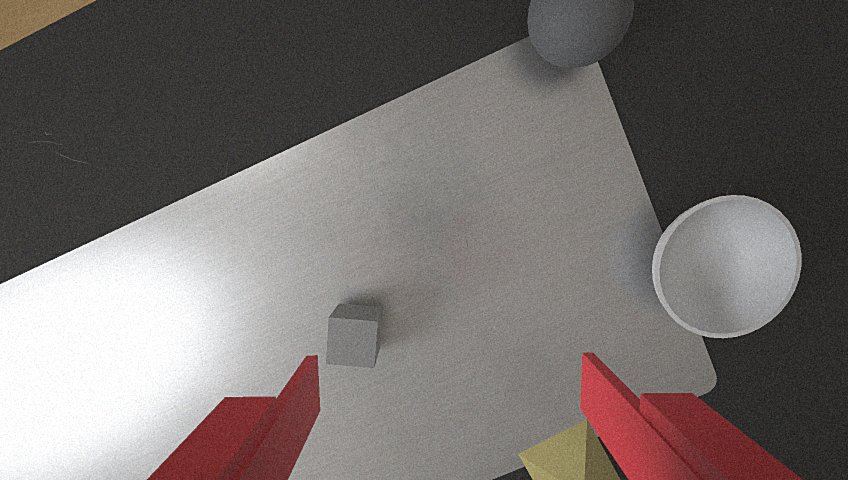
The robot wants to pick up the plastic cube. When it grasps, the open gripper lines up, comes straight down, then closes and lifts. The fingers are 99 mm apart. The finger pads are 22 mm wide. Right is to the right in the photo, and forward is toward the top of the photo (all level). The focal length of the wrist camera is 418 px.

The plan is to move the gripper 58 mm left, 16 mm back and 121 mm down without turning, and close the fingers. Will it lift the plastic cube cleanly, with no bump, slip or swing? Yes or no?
Yes

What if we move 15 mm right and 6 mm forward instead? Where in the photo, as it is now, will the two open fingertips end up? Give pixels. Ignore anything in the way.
[359, 365] and [621, 363]
